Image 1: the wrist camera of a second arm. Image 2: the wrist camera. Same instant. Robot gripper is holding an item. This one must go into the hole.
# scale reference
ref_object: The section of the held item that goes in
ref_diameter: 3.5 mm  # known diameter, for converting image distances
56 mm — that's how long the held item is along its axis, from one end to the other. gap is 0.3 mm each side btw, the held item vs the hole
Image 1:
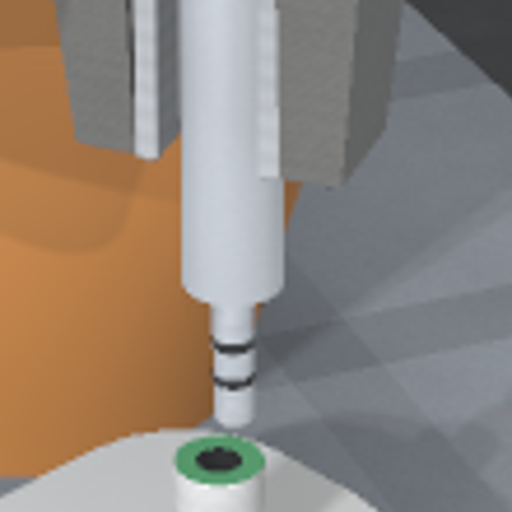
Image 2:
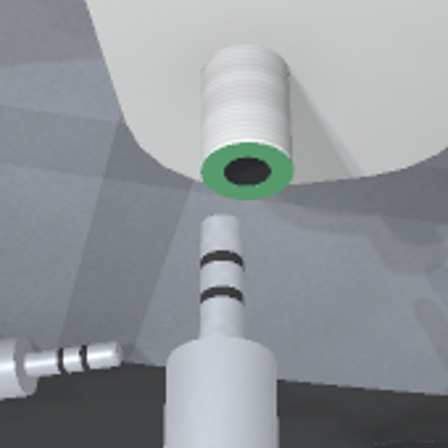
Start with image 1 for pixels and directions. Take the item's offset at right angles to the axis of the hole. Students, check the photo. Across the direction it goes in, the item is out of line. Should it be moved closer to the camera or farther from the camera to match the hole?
Farther

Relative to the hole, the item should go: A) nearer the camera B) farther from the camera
B

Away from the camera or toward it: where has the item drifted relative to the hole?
Toward it

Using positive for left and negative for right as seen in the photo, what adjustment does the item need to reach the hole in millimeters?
+1 mm
